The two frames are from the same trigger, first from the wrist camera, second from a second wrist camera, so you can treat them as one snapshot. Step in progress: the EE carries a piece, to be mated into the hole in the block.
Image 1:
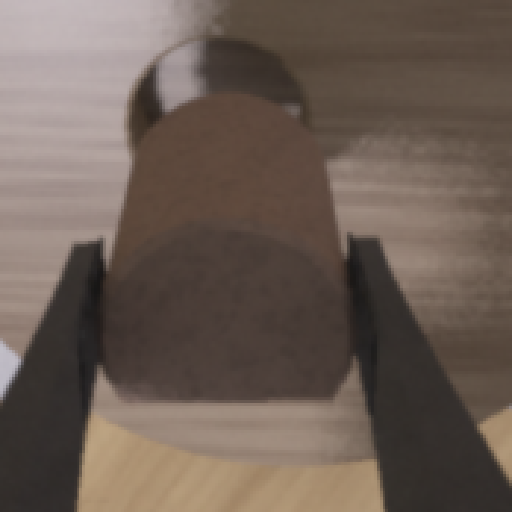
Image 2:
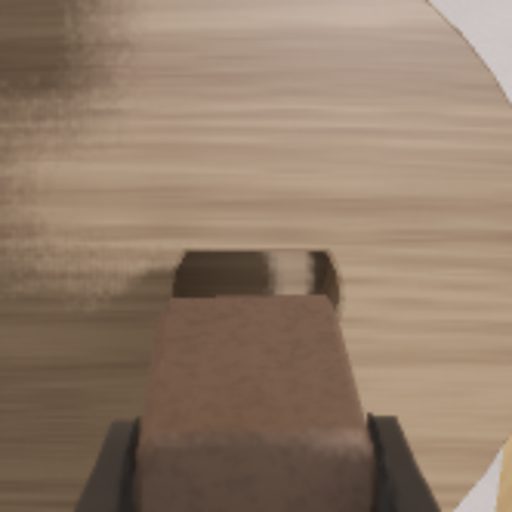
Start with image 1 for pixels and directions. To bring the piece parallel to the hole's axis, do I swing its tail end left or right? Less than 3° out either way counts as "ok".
ok
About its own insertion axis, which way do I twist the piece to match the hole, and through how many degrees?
Clockwise, through 2 degrees.
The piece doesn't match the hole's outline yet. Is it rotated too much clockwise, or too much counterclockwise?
It's rotated too much counterclockwise.
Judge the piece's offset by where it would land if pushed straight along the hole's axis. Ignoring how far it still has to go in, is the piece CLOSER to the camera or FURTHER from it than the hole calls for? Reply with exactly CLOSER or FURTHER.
FURTHER
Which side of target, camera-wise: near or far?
Far.
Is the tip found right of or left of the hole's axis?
right
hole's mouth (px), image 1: [218, 127]
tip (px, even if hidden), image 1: [228, 185]
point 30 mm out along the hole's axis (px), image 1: [214, 183]
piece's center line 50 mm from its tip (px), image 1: [226, 324]
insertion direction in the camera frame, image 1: [0.04, -0.39, 0.92]
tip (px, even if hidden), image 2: [248, 344]
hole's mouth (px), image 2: [256, 299]
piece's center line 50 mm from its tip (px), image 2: [255, 481]
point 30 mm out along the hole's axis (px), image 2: [262, 357]
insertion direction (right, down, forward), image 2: [-0.01, -0.43, 0.90]
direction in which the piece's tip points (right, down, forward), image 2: [0.00, -0.42, 0.91]
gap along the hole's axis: 27.4 mm
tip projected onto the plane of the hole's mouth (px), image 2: [244, 293]
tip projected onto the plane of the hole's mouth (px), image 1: [230, 134]
